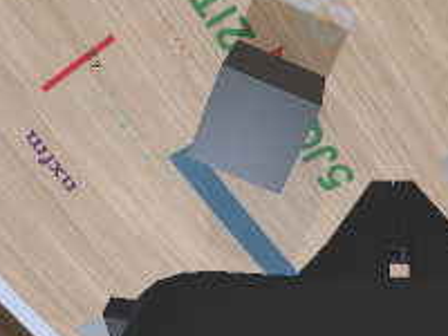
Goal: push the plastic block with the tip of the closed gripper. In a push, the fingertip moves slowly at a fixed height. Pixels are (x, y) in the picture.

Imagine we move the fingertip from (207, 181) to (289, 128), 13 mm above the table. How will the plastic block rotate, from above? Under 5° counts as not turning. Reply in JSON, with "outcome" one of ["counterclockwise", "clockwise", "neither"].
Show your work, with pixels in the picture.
In the picture, it goes mostly right.
The center of mass is at (257, 116).
The push's line passes below the center of mass.
Pushing right, below the center of mass, turns it counterclockwise.
Answer: {"outcome": "counterclockwise"}
